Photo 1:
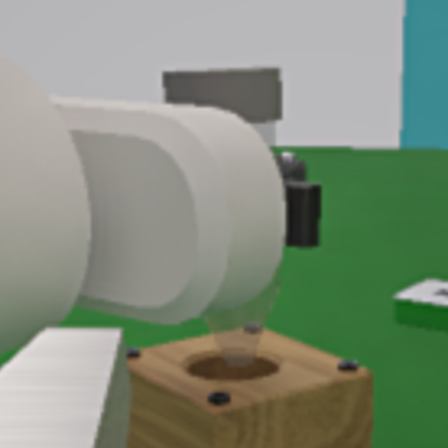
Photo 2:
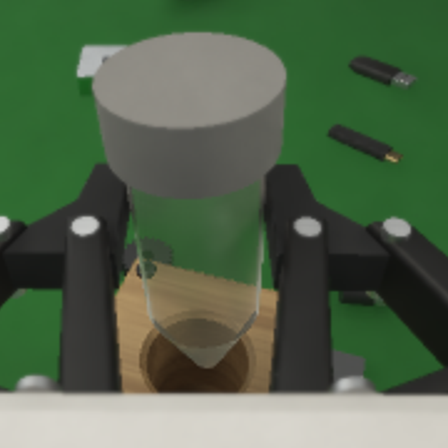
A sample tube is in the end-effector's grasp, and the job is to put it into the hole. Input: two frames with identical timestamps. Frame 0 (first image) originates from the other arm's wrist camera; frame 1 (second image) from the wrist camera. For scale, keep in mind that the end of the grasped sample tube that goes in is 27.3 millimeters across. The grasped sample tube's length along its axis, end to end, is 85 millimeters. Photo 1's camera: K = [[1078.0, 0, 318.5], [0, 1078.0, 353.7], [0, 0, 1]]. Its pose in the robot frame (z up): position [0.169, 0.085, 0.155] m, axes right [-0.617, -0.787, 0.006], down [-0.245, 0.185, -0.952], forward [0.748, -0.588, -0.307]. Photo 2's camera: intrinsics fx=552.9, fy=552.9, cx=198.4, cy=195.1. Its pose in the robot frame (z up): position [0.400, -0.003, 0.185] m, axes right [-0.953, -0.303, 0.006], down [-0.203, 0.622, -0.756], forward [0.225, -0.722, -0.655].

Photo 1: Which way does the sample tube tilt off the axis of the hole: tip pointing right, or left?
right
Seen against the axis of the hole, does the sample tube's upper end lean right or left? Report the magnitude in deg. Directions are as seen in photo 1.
2° left
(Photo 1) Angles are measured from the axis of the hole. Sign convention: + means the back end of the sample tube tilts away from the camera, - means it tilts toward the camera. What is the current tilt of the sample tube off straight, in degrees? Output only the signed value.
+2
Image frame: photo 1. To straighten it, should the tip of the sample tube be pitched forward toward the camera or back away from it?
The tip should be pitched back away from the camera.
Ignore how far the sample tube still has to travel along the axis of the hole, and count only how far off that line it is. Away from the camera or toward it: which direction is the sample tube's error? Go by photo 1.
Toward the camera.
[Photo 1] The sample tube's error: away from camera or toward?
Toward the camera.
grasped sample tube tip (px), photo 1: (239, 364)
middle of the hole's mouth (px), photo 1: (233, 363)
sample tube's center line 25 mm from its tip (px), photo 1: (234, 282)
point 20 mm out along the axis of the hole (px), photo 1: (231, 298)
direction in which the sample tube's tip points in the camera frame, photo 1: [0.04, 0.96, 0.28]
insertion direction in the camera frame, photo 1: [-0.01, 0.95, 0.31]
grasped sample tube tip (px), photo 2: (207, 356)
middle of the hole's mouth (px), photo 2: (197, 356)
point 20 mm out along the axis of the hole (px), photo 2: (198, 311)
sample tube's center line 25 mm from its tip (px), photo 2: (203, 298)
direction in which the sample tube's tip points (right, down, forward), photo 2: [0.05, 0.76, 0.65]
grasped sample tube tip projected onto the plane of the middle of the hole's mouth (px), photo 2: (207, 357)
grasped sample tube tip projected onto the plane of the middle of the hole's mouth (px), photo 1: (239, 365)
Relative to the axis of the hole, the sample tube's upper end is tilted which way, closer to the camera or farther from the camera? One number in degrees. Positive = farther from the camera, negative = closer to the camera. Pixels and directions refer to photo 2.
0
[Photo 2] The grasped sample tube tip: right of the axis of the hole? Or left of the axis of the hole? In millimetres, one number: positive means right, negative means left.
3
